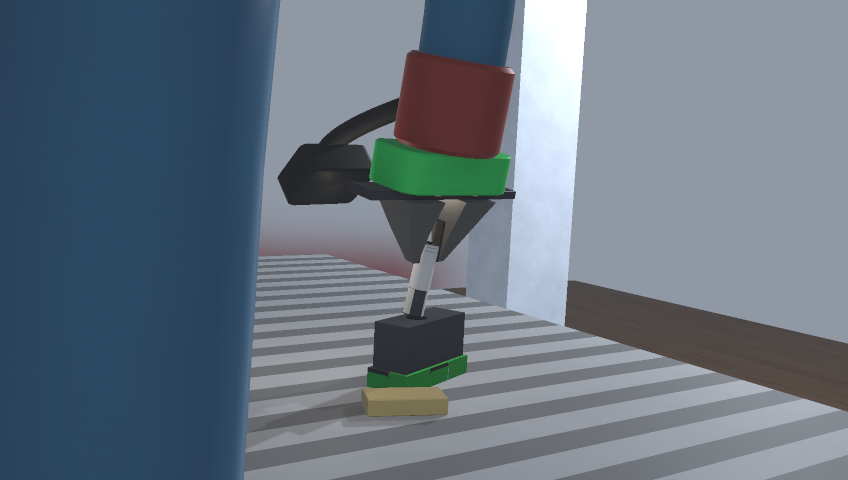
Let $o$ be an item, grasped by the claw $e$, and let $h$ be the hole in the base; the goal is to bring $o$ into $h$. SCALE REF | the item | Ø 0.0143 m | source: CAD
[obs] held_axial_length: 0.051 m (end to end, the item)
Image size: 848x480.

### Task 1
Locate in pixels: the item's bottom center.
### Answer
(412, 314)

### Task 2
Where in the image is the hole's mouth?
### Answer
(416, 317)

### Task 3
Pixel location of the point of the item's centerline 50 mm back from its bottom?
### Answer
(429, 243)

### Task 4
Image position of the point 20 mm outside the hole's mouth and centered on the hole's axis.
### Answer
(418, 288)

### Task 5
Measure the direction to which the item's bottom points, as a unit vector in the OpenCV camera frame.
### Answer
[-0.23, 0.97, 0.06]

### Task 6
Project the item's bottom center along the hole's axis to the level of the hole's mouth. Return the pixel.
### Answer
(412, 316)

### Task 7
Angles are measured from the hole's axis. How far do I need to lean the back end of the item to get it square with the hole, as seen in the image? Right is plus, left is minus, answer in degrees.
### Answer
-10°

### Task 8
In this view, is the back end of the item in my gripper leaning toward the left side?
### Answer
No

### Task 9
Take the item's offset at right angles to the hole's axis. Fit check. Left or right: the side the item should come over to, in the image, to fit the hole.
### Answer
Right

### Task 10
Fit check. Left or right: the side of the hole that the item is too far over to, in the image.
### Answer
Left

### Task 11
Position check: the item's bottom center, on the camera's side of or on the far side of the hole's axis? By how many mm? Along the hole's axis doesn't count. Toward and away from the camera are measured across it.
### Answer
Hard to tell from this view: somewhere between 1 mm to the camera's side and 13 mm to the far side. A closer look or another angle would help.
